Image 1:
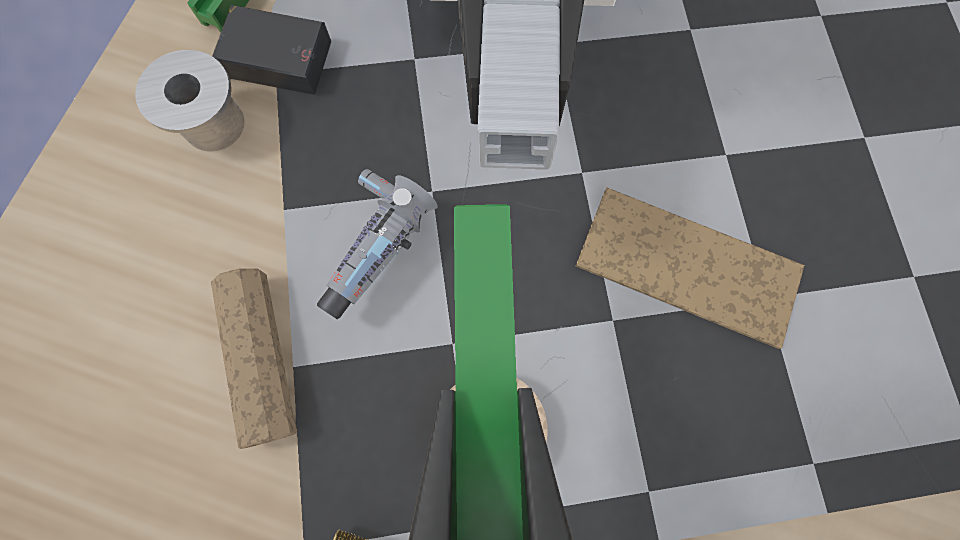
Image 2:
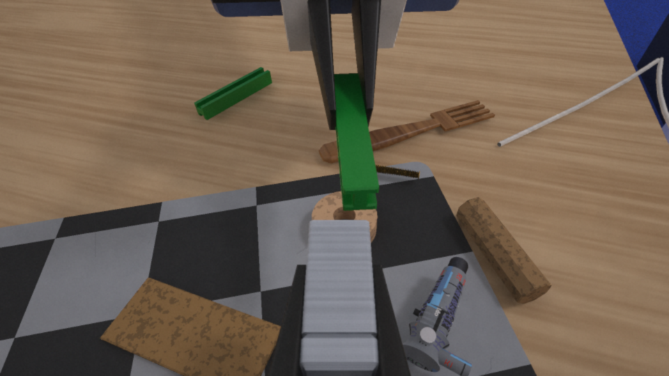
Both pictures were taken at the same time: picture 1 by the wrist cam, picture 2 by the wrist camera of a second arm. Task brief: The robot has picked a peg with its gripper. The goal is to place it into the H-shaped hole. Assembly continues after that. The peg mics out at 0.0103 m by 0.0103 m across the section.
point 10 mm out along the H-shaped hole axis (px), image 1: (515, 198)
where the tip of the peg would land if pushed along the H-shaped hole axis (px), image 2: (362, 237)
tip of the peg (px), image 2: (360, 200)
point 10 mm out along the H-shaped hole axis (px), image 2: (339, 207)
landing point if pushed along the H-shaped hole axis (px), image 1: (484, 152)
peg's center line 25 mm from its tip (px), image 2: (353, 143)
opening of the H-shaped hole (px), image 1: (516, 151)
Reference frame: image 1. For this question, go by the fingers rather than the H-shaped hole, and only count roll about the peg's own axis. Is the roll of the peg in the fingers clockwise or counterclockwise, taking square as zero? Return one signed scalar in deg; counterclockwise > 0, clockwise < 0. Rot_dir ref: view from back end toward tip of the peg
0
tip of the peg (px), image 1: (481, 213)
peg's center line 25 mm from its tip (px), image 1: (485, 342)
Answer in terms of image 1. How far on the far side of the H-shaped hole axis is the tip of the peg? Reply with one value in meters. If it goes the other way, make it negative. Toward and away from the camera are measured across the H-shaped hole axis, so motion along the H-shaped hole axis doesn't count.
+0.0007
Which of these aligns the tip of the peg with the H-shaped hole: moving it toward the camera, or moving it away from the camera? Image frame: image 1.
toward
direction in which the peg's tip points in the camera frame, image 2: [0.06, 0.75, -0.66]
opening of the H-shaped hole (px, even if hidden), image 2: (339, 236)
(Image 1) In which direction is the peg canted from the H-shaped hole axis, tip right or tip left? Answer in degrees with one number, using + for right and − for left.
-4
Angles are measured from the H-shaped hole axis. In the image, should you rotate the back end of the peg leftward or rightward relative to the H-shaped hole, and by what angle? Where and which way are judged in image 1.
Leftward, 4°
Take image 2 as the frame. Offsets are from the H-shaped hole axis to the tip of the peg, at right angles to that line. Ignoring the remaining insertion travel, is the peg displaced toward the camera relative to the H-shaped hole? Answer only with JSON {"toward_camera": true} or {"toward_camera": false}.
{"toward_camera": false}
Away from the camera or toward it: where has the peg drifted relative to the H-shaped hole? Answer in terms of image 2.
Away from it
